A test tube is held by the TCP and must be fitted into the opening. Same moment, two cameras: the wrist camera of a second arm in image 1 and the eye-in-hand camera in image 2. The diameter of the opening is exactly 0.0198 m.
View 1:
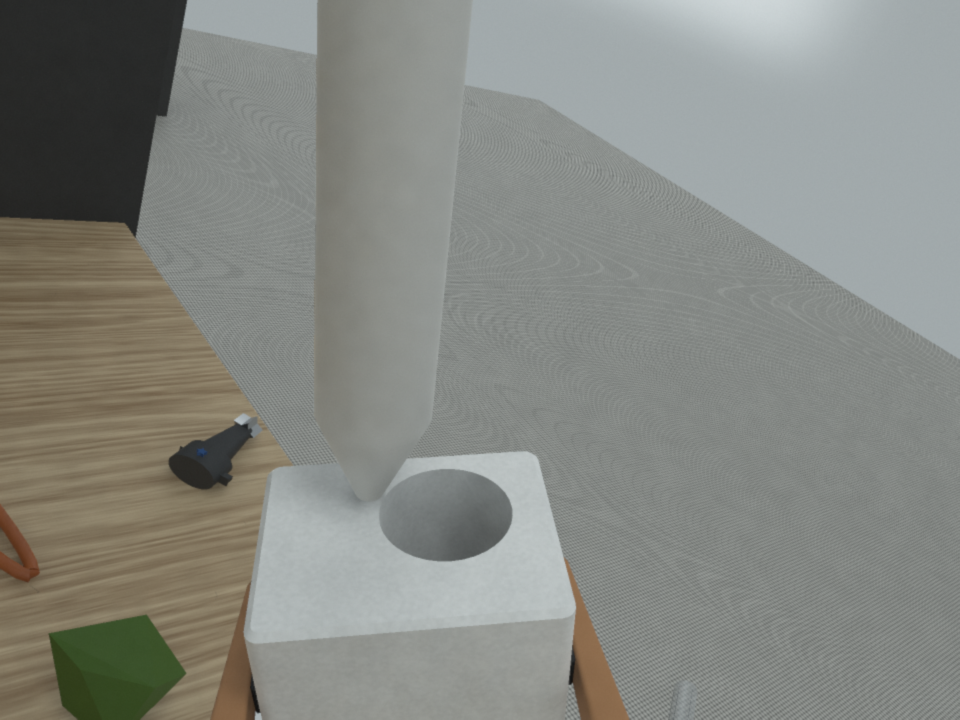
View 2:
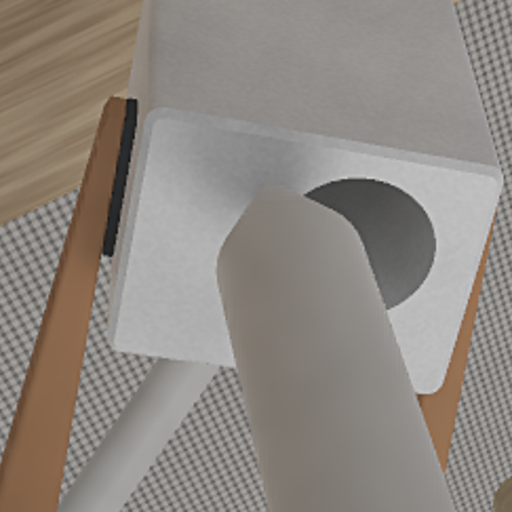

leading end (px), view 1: [369, 492]
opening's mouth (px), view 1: [445, 512]
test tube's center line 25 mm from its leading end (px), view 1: [376, 351]
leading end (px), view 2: [272, 199]
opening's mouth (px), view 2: [355, 249]
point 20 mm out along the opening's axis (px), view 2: [368, 340]
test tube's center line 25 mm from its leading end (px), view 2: [305, 315]
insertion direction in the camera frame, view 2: [-0.16, -0.58, 0.80]
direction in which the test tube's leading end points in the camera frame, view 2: [-0.26, -0.59, 0.77]
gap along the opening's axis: 0.4 mm
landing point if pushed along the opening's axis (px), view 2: [272, 197]
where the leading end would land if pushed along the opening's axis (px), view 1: [369, 494]
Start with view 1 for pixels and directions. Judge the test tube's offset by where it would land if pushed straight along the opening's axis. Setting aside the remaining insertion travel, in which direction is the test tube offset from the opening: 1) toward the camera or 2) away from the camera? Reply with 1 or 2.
2
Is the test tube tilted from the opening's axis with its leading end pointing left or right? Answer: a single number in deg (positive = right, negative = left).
-6.0
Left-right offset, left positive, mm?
11.3 mm
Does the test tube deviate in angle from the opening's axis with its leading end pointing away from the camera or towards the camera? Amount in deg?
0.7 degrees towards
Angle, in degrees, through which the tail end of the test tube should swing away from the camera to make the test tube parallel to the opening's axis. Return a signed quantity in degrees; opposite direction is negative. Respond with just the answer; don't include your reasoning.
-0.7
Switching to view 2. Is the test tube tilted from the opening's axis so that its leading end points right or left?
left
